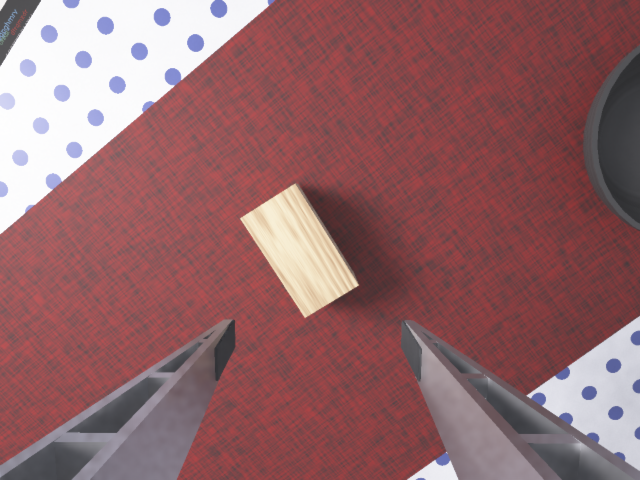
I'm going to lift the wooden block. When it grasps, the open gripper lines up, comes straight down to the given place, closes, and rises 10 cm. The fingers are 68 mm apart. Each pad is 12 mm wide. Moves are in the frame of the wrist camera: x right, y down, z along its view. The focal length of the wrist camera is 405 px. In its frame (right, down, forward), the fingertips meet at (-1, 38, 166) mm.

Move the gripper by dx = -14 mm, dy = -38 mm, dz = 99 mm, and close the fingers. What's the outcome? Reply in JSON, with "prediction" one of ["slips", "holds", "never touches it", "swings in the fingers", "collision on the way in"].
{"prediction": "holds"}
